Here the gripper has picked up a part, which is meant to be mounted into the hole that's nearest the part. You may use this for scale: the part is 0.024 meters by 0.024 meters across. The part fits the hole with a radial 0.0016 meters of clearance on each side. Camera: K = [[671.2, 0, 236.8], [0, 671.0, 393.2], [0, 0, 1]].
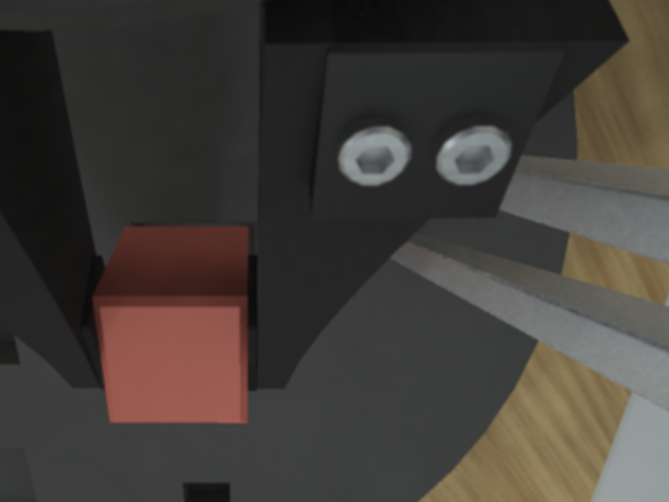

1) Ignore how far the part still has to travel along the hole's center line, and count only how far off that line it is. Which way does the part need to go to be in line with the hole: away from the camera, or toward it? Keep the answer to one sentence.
It needs to go away from the camera.

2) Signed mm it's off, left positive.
1.5 mm

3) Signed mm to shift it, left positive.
-1.5 mm

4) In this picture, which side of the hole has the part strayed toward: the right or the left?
It has strayed toward the left.
